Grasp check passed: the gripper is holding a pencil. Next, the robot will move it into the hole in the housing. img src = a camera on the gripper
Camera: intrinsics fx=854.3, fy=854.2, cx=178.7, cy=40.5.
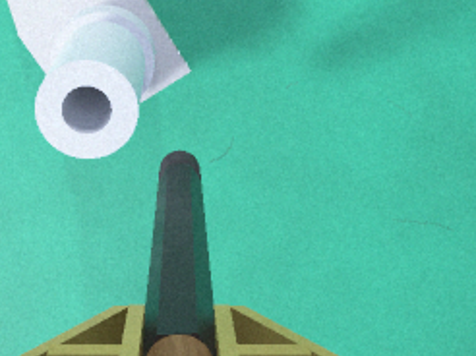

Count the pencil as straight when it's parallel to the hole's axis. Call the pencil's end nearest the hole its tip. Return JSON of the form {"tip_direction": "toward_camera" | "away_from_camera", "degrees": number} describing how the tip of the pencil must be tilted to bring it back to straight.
{"tip_direction": "toward_camera", "degrees": 9}

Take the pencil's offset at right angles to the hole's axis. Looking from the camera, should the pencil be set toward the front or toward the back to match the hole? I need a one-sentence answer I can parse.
It should be set toward the front.

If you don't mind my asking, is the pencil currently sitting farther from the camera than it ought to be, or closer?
farther

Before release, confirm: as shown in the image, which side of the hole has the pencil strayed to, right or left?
Right

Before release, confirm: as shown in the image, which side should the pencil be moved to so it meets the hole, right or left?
Left
